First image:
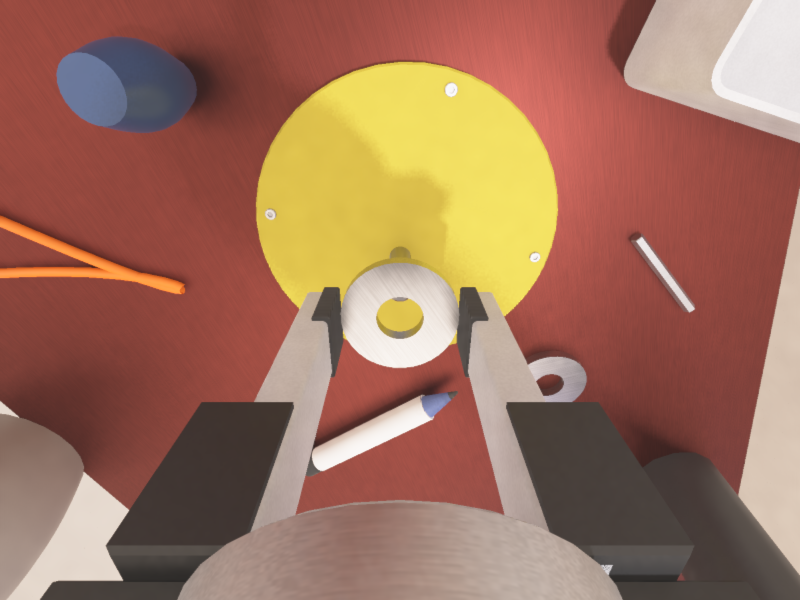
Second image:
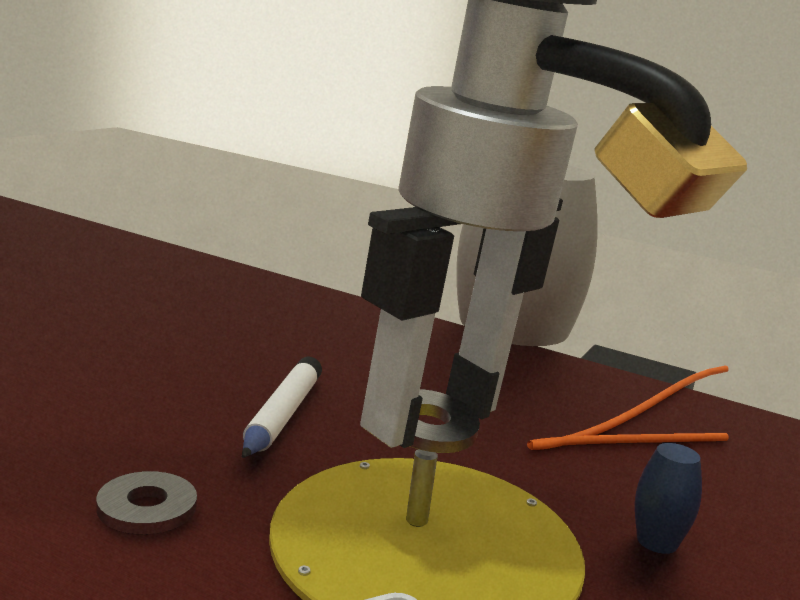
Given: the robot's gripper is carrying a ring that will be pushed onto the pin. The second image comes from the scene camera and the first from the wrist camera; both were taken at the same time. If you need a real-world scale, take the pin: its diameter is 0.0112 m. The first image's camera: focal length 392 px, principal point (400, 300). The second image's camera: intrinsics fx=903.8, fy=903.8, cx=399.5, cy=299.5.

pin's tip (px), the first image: (400, 292)
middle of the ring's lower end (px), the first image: (399, 311)
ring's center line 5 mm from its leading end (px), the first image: (400, 317)
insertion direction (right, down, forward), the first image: [0.00, -0.52, 0.86]
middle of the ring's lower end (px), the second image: (428, 425)
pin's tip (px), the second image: (426, 451)
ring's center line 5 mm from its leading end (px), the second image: (430, 416)
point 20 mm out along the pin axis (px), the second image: (431, 414)
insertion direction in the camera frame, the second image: [-0.12, 0.94, 0.32]
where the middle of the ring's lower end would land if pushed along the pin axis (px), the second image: (425, 450)
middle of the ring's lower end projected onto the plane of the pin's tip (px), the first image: (400, 294)
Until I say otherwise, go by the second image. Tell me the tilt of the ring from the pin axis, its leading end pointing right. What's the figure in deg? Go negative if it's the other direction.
-4.2
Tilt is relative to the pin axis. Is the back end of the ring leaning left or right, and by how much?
Right, 4.2°
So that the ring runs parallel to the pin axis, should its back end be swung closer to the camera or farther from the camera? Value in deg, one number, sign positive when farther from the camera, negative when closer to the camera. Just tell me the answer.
3.9
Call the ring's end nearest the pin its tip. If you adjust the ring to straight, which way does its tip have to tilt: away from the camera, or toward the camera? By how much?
Toward the camera, 3.9 degrees
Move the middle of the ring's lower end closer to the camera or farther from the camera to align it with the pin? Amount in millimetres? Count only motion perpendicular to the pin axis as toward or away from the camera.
closer, 0.7 mm
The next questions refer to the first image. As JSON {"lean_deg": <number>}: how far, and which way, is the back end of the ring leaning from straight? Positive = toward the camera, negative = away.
{"lean_deg": 5.7}
